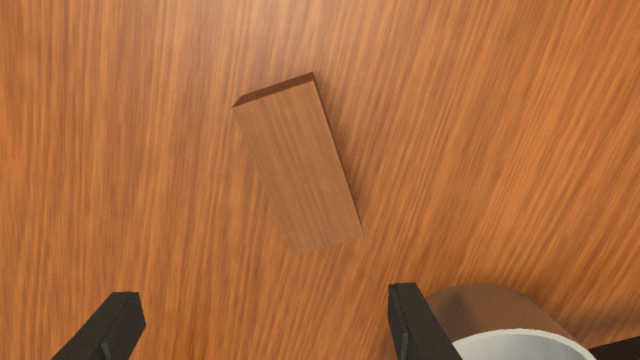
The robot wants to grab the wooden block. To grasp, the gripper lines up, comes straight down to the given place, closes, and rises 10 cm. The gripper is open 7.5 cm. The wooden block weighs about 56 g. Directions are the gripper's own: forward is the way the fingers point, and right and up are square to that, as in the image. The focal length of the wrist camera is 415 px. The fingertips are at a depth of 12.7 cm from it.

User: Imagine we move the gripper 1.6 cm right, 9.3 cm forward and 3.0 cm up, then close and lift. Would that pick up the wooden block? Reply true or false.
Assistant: true

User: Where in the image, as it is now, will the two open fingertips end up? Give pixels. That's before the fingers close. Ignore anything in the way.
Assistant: (237, 131) and (391, 126)

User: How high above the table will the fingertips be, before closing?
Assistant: 1.7 cm
